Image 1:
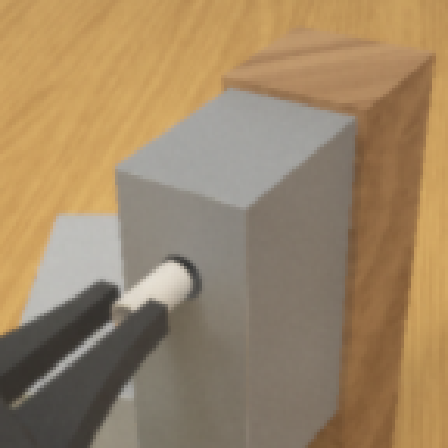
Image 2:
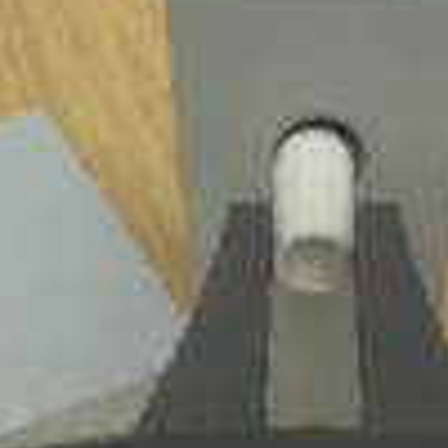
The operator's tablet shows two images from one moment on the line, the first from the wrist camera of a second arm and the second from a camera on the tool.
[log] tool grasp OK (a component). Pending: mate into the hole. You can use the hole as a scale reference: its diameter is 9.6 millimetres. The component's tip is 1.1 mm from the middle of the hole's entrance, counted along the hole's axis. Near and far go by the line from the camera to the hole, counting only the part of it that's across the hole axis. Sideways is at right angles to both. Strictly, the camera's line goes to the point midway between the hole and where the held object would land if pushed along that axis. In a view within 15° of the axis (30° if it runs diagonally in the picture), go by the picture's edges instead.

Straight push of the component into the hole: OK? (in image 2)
Yes. It's lined up and straight, so slide it straight in.
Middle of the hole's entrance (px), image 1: [181, 277]
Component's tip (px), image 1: [175, 279]
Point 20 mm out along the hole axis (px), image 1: [117, 331]
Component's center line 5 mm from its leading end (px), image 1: [160, 291]
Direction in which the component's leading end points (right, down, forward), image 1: [0.61, -0.49, 0.62]
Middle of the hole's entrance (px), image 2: [319, 156]
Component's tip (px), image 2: [313, 162]
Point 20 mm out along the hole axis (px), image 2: [320, 287]
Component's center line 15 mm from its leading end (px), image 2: [313, 257]
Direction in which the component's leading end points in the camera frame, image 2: [0.00, -0.62, 0.79]
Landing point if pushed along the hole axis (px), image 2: [313, 156]
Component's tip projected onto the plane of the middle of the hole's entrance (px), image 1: [179, 276]
